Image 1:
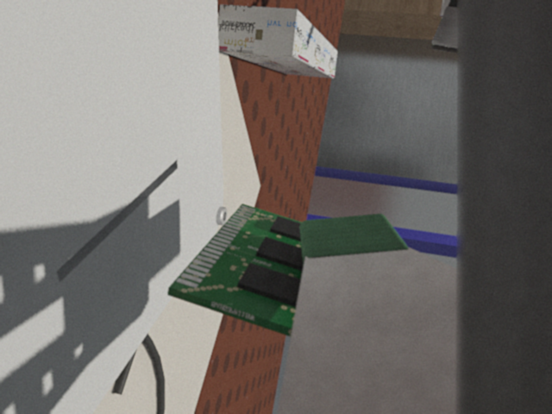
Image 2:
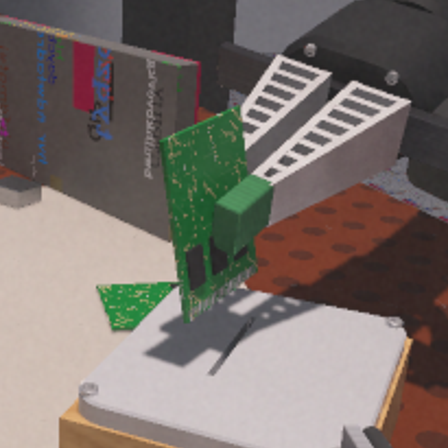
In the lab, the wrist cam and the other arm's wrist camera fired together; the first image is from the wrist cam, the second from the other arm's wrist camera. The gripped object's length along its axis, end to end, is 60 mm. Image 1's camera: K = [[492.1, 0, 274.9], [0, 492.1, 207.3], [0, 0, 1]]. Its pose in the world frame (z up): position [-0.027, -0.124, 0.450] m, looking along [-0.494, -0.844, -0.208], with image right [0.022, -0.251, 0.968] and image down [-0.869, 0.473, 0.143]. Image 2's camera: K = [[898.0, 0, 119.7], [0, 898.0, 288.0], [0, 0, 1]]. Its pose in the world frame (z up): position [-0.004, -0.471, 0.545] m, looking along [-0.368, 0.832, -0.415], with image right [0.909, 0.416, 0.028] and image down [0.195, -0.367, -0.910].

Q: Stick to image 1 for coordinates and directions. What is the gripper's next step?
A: Tilt the gripped object's rear end 8 deg up in the image and 7 deg toward the camera, pivoting on its leading end. Twist it 12 deg counterclockwise, as seen from its rear end. Move the gripped object 3.4 mm up in the image and 3.7 mm toward the camera. Then guide it straight in.
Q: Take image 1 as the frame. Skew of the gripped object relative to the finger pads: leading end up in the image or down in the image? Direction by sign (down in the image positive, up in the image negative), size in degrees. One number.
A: -20
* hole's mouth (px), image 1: x=129, y=209
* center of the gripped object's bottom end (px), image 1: x=212, y=239
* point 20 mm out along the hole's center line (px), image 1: x=219, y=223
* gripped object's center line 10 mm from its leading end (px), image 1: x=257, y=254
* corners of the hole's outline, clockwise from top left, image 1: x=56, y=271, x=177, y=159, x=177, y=168, x=59, y=282
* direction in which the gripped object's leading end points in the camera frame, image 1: [-0.95, -0.30, 0.10]
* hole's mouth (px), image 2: x=233, y=344
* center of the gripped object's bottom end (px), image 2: x=222, y=296
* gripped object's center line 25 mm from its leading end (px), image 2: x=214, y=226
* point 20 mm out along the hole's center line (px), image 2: x=238, y=291
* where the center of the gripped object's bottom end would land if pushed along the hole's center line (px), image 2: x=218, y=342
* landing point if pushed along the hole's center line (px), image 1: x=134, y=226
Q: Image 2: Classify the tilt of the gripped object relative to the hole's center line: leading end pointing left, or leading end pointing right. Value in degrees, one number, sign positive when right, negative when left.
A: 11
